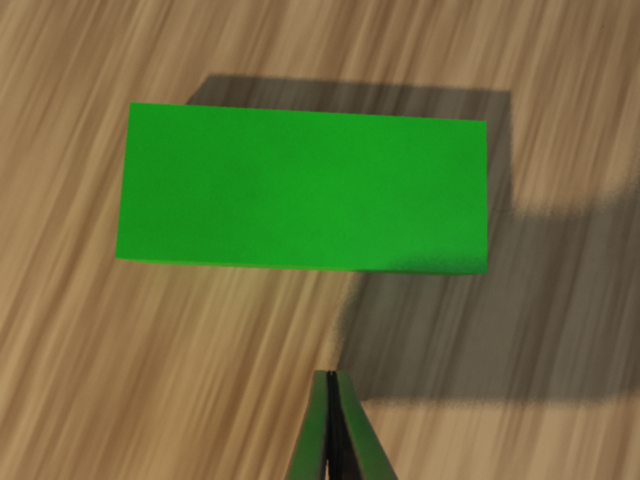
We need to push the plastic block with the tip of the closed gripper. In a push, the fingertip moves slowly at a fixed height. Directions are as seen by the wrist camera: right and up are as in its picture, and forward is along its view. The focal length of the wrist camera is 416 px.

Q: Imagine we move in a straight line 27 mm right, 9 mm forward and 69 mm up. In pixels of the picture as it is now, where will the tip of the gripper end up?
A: (402, 203)

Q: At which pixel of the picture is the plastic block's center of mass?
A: (306, 197)

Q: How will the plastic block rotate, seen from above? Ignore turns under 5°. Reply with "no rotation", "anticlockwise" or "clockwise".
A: anticlockwise

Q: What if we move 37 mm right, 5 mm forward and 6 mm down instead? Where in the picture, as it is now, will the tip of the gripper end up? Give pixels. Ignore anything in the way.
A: (434, 410)

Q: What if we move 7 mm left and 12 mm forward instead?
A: (310, 386)

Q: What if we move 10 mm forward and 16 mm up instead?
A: (329, 346)

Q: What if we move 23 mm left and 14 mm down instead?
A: (263, 440)

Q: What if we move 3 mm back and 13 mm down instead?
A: (330, 440)
